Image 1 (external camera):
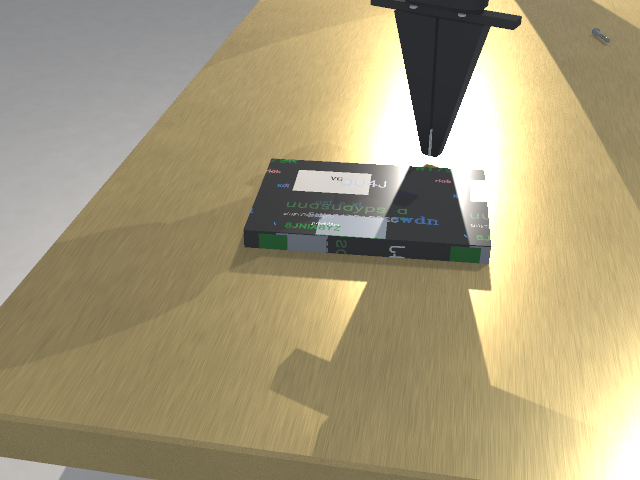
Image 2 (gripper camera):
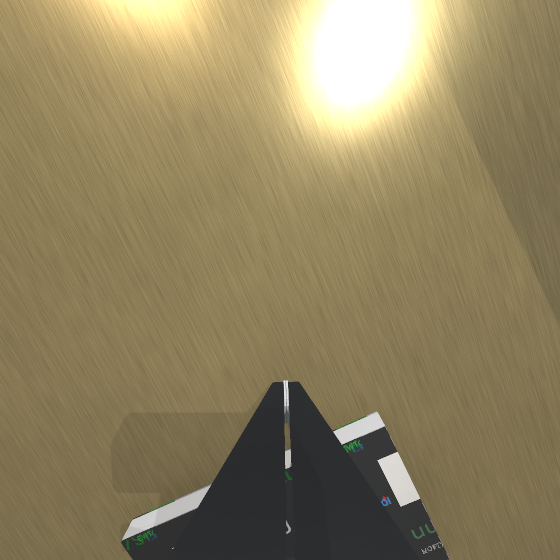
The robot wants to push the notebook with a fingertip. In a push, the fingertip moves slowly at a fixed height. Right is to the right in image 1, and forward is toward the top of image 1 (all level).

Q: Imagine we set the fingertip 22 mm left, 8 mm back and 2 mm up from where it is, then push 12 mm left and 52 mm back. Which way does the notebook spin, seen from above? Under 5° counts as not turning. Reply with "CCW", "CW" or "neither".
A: CW
